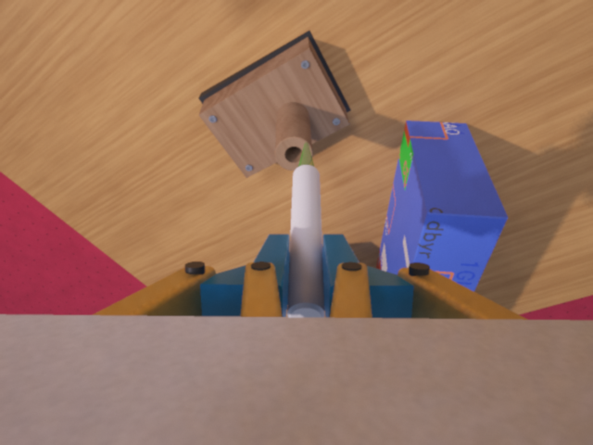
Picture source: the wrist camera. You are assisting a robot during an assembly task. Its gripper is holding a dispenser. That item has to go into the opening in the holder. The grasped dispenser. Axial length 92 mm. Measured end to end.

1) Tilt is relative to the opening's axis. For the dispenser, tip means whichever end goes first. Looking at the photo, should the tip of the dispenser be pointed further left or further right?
It should be pointed further left.
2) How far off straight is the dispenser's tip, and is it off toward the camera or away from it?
3°, toward the camera
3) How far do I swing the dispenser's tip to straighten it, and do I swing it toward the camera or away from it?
3°, away from the camera
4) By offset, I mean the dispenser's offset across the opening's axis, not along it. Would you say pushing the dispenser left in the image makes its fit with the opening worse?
No
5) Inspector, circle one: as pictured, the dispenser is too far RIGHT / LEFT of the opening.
Right
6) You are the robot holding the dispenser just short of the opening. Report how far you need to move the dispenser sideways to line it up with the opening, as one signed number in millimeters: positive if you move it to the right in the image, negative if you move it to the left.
-5.9 mm
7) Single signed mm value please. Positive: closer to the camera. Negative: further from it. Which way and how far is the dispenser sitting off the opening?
9.6
